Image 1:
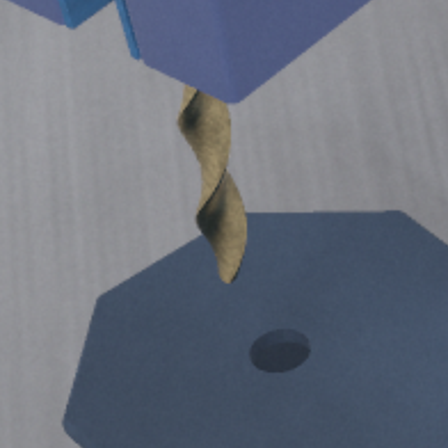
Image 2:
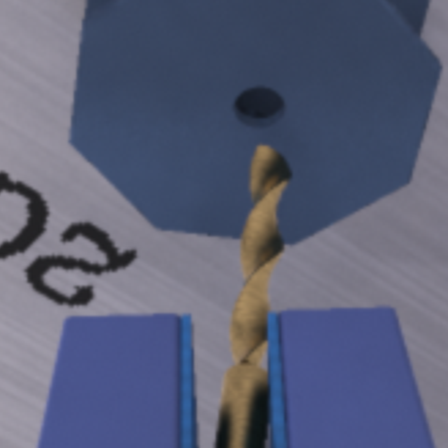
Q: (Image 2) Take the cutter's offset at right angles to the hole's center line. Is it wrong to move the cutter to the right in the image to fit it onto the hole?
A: Yes
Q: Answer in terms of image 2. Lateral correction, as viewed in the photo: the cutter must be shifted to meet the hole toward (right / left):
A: Left
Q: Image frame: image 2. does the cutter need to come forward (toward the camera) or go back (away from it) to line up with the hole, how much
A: back, 2.1 mm
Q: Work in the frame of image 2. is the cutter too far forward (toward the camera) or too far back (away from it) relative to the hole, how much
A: too far forward, 2.1 mm
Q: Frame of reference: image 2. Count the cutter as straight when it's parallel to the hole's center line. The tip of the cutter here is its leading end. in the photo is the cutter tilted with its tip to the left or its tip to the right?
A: right
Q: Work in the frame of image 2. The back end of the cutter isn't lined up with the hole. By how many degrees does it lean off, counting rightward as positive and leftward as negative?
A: -5°
